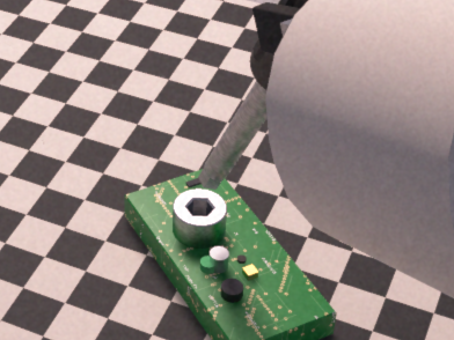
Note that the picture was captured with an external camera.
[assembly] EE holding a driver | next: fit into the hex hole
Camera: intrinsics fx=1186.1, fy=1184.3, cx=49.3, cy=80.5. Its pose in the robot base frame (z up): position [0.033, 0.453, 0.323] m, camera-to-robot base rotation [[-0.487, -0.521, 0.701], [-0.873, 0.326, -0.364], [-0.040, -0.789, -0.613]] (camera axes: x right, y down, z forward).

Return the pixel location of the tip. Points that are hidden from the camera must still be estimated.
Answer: (209, 179)
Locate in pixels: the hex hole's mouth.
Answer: (200, 206)
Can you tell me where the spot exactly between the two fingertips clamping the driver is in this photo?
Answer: (305, 11)
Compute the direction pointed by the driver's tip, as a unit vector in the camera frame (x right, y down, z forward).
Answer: [-0.11, 0.44, 0.89]
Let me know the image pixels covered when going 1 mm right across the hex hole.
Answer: 2.8
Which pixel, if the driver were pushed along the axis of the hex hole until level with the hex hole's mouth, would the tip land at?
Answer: (208, 212)
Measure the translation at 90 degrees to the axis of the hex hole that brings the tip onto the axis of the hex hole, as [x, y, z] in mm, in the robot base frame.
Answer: [3.7, 0.9, 0.0]
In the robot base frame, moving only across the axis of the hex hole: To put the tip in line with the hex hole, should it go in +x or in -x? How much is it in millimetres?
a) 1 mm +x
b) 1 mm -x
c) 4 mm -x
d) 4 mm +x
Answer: d
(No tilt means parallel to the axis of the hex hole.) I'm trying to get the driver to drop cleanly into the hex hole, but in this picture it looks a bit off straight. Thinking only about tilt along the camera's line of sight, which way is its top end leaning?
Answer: Toward the camera
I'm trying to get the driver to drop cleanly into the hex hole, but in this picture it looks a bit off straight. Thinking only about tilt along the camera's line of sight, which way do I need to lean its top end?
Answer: Away from the camera
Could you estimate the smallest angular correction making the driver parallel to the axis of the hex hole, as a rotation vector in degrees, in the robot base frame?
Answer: [5, 27, 0]
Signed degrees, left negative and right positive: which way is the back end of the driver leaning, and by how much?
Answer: +12°
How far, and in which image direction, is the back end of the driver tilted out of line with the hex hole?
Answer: 12° to the right
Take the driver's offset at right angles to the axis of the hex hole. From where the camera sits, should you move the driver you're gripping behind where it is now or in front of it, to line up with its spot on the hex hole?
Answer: Behind
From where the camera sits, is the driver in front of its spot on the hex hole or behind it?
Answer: in front
